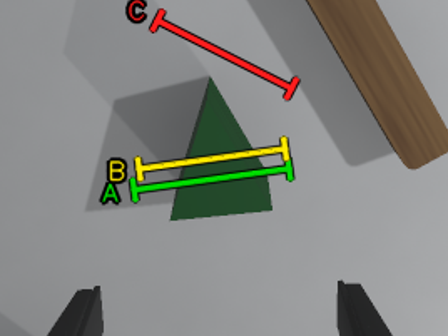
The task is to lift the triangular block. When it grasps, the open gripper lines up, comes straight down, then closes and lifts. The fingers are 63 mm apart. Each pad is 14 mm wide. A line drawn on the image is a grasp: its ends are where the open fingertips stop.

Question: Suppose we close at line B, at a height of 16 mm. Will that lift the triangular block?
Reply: Yes.
